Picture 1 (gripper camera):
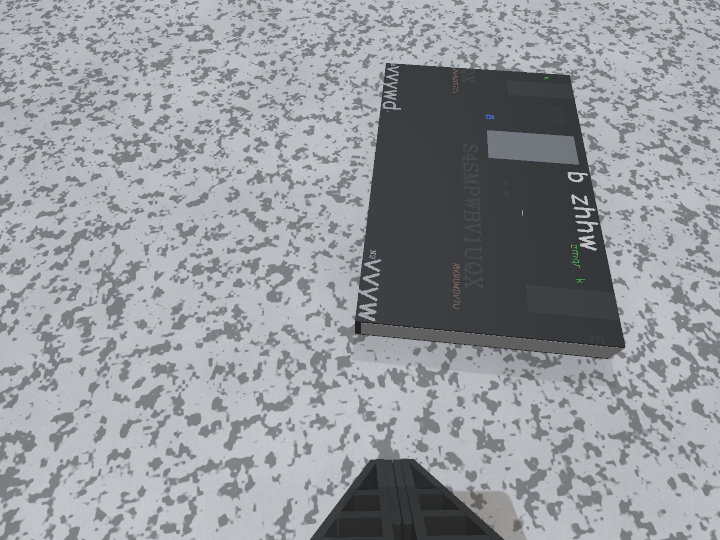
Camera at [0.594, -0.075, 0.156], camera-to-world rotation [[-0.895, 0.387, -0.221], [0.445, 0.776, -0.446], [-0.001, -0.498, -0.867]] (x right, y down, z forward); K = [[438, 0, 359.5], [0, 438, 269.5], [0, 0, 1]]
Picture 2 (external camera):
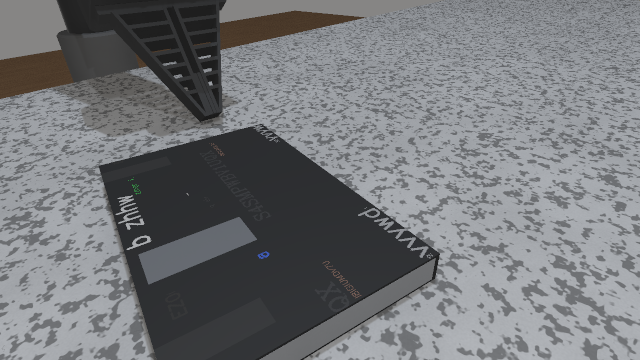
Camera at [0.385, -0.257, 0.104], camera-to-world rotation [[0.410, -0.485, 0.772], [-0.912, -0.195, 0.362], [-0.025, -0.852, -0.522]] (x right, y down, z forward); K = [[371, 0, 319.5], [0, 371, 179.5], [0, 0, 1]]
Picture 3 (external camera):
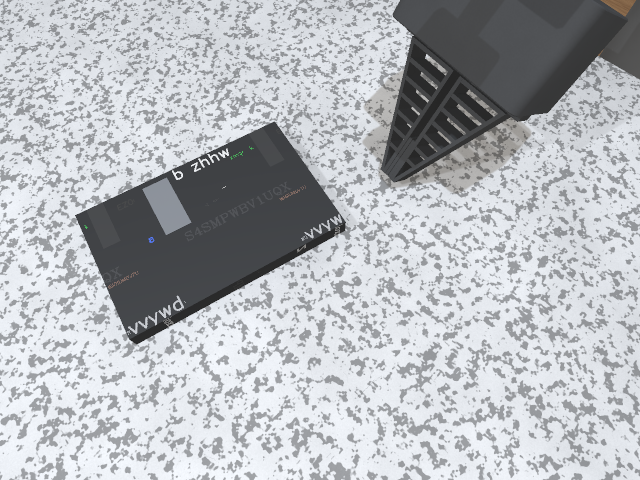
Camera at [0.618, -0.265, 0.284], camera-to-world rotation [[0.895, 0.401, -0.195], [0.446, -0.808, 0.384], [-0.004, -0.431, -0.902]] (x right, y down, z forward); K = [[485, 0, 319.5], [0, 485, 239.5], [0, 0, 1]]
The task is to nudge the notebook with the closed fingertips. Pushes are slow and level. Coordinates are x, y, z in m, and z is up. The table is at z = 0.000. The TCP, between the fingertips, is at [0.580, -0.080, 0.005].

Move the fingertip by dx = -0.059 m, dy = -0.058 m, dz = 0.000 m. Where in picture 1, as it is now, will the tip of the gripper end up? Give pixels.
[453, 263]

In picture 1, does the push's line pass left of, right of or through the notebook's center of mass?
Through it

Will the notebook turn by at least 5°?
No.

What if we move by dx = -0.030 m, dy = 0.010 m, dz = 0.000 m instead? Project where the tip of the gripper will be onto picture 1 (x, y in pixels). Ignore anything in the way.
[491, 466]

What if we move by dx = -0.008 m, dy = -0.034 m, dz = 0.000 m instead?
[364, 372]

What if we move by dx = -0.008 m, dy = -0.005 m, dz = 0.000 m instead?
[408, 453]
